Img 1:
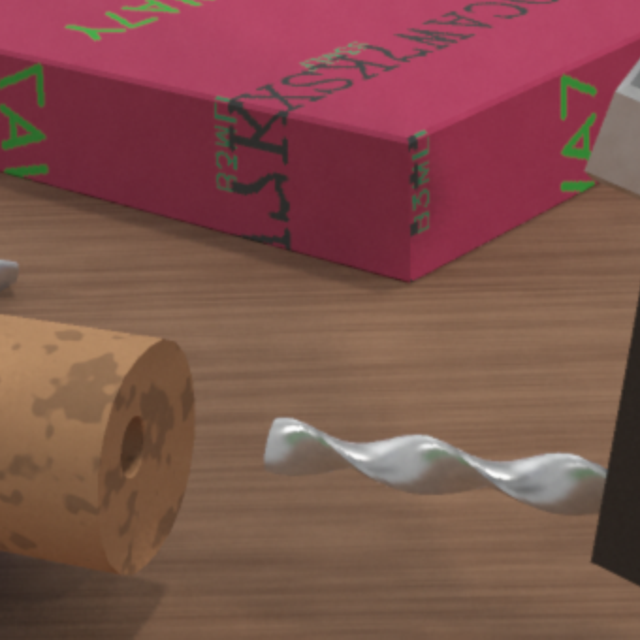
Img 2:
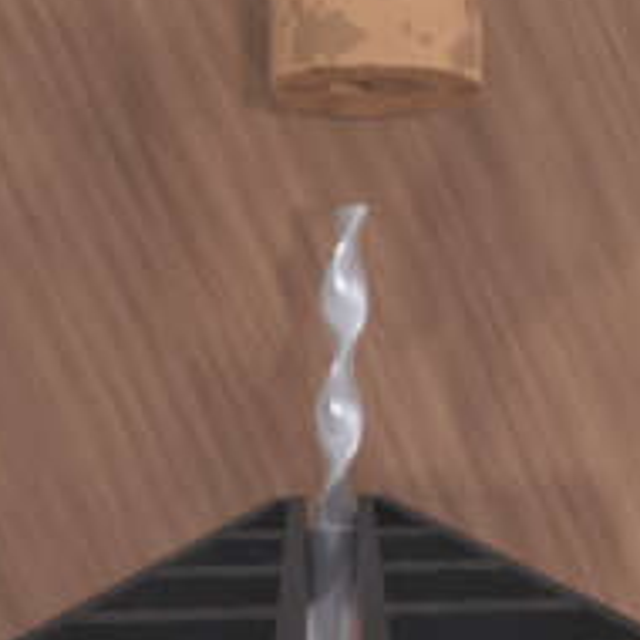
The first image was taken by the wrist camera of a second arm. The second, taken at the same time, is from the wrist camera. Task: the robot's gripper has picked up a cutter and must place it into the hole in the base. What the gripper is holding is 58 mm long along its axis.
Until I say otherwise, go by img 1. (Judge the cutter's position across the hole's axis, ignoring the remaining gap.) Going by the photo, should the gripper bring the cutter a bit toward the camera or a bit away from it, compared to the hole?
A bit away from the camera, 1 mm.
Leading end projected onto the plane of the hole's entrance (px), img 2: (347, 79)
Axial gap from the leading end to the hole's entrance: 13 mm

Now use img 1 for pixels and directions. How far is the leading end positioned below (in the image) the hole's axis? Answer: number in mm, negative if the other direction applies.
-2

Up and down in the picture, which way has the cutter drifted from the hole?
Up
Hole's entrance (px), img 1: (133, 446)
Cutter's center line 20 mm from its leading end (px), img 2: (339, 404)

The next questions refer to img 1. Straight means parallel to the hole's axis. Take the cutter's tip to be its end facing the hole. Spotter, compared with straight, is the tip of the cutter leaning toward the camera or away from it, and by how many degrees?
Away from the camera, 5°

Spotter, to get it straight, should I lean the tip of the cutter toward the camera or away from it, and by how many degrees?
Toward the camera, 5°
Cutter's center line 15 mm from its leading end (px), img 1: (436, 467)
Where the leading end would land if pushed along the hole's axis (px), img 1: (132, 421)
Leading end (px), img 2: (349, 209)
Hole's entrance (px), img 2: (347, 85)
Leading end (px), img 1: (271, 444)

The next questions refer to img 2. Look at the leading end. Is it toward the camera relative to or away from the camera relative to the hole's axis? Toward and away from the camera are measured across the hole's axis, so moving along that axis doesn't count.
Toward

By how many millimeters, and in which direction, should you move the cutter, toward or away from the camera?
2 mm away from the camera
